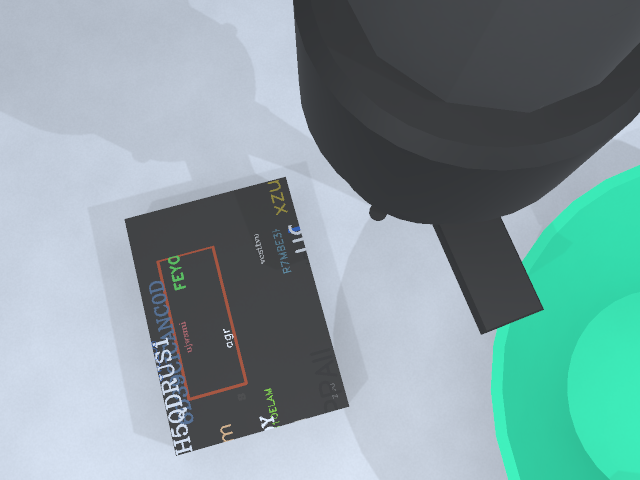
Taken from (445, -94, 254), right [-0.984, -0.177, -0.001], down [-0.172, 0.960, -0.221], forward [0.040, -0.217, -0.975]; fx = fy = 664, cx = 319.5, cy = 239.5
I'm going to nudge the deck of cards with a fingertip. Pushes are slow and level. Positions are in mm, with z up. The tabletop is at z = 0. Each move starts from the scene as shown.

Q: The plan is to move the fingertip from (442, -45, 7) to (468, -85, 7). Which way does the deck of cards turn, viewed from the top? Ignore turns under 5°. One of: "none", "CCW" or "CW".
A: none

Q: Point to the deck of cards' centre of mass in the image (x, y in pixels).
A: (236, 312)

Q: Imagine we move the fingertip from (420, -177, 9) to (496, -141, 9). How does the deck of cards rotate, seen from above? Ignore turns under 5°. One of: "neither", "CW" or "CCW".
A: CCW

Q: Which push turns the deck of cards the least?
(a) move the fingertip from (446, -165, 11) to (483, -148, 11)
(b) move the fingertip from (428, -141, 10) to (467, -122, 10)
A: (b)

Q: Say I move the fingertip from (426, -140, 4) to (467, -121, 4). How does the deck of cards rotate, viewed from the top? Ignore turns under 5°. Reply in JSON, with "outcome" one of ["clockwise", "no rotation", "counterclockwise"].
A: {"outcome": "no rotation"}

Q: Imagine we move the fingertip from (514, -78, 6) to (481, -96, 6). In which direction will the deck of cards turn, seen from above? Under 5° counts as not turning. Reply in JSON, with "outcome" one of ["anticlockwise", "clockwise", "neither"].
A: {"outcome": "anticlockwise"}

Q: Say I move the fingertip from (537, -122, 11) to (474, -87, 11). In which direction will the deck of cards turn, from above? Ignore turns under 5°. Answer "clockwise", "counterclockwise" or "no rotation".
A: counterclockwise

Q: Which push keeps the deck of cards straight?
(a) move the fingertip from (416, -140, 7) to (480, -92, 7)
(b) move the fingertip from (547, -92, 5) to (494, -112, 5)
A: (b)

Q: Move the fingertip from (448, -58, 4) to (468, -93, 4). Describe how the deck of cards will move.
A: It slides along with almost no turn.

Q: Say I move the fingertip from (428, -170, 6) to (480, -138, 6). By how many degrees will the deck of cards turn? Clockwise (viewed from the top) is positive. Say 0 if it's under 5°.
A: -17
